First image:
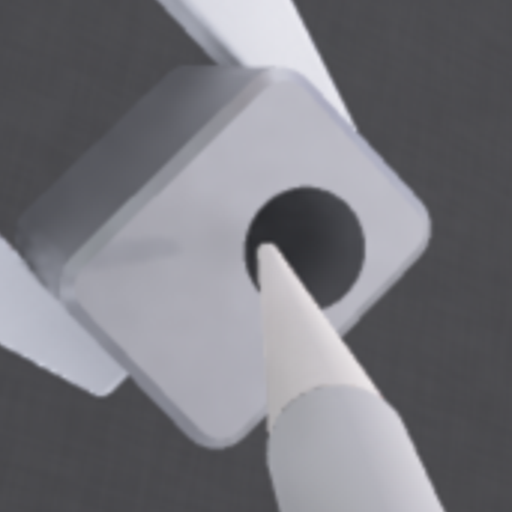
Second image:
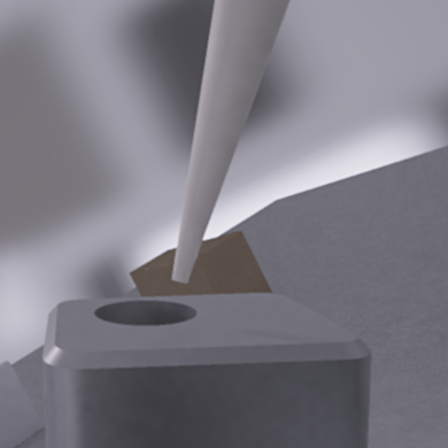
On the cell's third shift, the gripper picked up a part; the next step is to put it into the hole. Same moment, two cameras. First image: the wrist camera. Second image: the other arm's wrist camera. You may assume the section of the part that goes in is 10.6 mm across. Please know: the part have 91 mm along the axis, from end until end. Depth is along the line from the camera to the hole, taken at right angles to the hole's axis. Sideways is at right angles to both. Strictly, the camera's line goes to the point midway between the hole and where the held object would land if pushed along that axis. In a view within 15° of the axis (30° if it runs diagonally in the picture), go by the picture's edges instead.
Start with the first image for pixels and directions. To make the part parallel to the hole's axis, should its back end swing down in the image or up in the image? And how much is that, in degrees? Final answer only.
15° up

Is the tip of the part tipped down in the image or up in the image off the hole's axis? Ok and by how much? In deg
15° up

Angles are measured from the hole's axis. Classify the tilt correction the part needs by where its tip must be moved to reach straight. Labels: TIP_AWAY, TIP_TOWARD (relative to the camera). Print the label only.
TIP_TOWARD

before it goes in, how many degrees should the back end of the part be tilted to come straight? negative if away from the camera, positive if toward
-4°

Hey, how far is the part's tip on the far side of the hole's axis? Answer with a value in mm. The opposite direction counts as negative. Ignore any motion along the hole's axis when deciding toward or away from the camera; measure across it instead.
-5.9

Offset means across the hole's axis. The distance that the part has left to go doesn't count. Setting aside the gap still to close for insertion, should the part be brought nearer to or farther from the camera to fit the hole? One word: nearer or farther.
farther

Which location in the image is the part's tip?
[267, 252]

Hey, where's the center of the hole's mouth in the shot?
[305, 249]

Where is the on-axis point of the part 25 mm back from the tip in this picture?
[299, 342]

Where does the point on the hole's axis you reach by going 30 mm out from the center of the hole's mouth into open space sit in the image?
[404, 292]

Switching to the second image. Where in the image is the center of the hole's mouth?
[145, 311]

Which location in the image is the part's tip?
[179, 281]

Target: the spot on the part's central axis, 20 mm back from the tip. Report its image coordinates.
[216, 136]

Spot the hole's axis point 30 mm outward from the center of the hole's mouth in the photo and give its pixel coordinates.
[141, 102]

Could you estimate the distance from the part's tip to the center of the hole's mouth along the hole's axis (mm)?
5.4

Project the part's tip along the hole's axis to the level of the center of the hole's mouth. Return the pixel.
[179, 319]

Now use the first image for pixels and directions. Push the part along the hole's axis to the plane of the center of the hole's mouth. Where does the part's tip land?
[253, 246]

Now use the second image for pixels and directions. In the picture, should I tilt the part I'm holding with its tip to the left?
No

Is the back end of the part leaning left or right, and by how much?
Right, 15°
